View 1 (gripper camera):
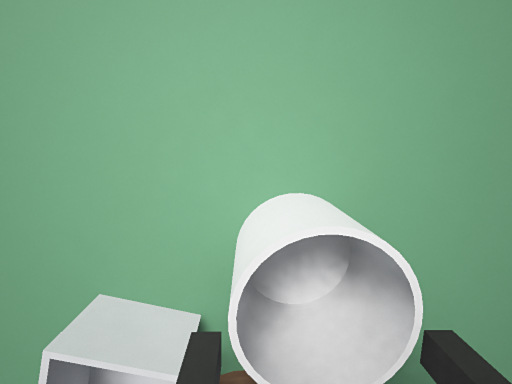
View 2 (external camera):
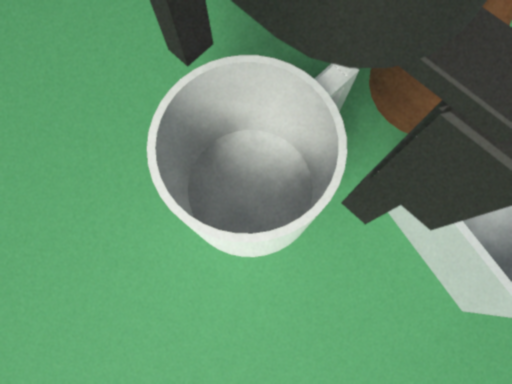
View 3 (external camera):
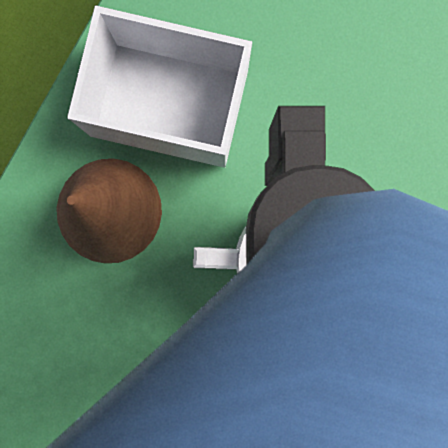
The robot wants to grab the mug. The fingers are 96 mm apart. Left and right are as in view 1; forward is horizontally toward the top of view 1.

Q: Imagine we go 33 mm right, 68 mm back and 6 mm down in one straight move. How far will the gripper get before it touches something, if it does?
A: All the way
